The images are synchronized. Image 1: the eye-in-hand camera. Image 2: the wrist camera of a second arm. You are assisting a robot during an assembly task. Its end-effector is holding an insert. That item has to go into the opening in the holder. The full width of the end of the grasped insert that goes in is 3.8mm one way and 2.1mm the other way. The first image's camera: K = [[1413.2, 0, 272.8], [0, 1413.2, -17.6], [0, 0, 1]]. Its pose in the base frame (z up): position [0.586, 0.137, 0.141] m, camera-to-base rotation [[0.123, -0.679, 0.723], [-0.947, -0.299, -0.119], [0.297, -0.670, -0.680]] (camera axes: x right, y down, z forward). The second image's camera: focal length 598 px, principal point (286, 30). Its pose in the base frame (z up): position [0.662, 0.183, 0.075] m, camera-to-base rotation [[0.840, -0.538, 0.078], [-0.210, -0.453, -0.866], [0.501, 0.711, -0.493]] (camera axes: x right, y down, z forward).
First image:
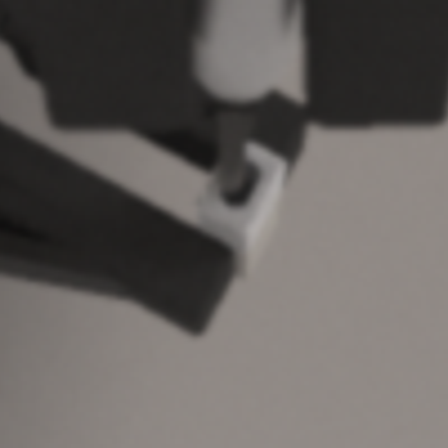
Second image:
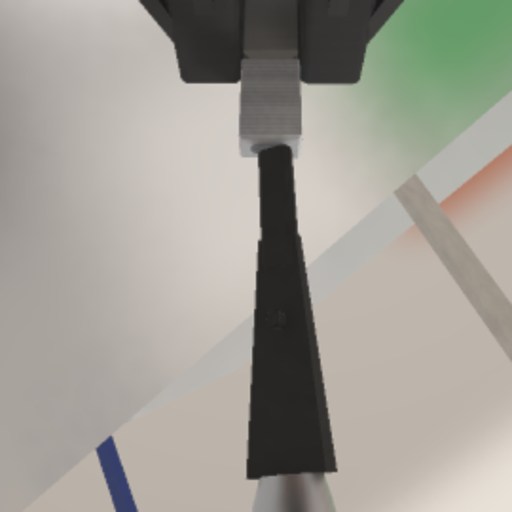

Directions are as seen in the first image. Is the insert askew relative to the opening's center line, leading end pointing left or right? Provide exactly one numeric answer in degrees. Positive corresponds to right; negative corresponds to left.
-1
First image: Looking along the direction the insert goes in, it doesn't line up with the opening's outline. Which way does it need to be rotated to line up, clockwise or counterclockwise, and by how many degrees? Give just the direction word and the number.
clockwise 27
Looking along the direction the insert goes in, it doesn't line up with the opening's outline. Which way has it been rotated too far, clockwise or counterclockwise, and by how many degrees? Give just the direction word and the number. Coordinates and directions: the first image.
counterclockwise 27
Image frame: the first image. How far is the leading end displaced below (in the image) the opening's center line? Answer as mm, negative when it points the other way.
-1.0
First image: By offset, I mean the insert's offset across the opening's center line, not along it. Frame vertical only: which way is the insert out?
Toward the top
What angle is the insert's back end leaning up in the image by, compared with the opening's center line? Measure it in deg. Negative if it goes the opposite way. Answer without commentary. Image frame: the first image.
2
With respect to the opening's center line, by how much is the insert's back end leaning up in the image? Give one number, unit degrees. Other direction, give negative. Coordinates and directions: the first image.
2
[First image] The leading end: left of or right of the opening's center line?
Left
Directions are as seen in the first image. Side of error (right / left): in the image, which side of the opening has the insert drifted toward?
Left
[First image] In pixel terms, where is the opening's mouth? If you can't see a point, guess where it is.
(240, 183)
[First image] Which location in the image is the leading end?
(230, 168)
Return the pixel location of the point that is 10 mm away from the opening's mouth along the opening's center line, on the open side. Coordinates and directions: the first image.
(241, 157)
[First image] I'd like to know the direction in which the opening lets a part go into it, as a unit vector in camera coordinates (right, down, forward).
[-0.02, 0.33, 0.94]
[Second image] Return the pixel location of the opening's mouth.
(270, 148)
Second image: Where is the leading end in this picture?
(274, 151)
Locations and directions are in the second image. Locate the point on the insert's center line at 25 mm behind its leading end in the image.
(289, 432)
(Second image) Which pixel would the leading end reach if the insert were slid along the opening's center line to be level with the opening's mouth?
(274, 143)
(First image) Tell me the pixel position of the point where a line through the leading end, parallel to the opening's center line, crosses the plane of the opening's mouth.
(230, 171)
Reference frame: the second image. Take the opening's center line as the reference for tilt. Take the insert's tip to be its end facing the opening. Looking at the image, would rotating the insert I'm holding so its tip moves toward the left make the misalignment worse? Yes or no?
Yes
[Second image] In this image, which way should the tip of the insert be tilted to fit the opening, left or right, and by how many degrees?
Right, 3 degrees
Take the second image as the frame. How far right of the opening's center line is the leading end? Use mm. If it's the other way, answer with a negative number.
0.5
